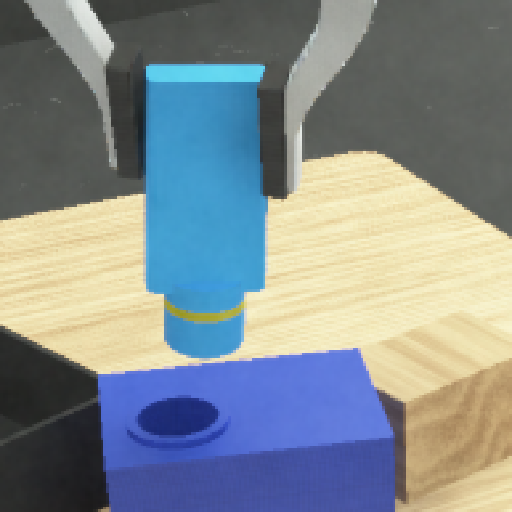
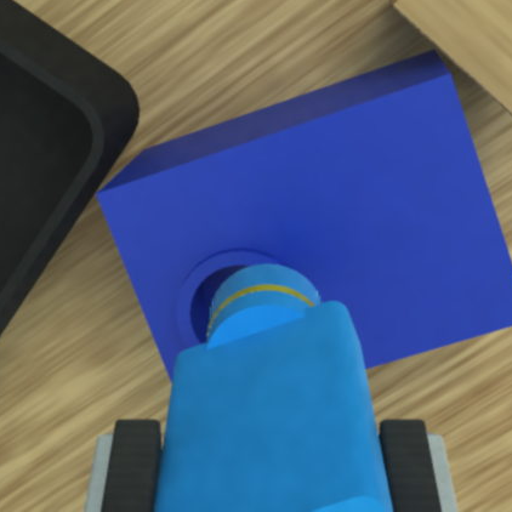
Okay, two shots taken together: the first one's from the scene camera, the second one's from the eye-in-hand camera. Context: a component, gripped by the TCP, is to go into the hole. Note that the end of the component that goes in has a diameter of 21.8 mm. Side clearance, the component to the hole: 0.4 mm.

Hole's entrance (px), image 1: [177, 416]
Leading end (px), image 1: [204, 339]
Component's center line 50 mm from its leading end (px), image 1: [206, 170]
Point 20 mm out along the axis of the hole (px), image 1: [171, 351]
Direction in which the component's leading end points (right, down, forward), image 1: [-0.07, 0.82, 0.56]
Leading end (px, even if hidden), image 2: [266, 315]
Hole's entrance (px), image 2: [242, 315]
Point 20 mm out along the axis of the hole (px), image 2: [230, 352]
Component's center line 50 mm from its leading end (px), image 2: [270, 454]
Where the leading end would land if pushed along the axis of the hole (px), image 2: [275, 281]
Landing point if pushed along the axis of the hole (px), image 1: [209, 404]
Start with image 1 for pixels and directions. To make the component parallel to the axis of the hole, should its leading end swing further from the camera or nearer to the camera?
Nearer
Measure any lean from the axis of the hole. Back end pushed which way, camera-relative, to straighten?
Away from the camera.
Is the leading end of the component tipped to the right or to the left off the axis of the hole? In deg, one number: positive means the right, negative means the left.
-5
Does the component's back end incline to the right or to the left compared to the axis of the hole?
Right
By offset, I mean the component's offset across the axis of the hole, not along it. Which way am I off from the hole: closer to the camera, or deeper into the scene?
Deeper into the scene.
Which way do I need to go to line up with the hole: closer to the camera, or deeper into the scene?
Closer to the camera.
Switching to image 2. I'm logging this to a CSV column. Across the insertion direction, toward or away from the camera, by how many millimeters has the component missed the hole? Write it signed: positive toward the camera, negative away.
9.6
